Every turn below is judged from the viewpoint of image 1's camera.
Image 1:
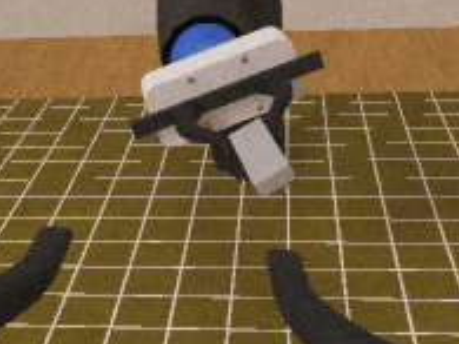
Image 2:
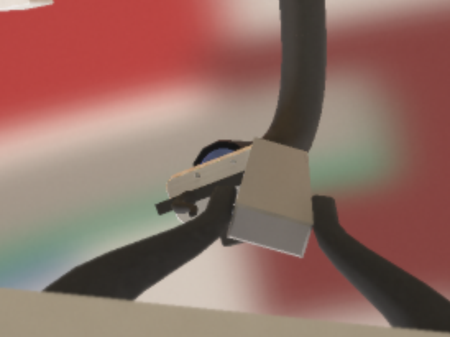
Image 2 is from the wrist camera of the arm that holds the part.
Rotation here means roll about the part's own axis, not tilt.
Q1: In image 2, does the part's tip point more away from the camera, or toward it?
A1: away

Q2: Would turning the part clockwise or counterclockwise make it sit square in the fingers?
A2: clockwise
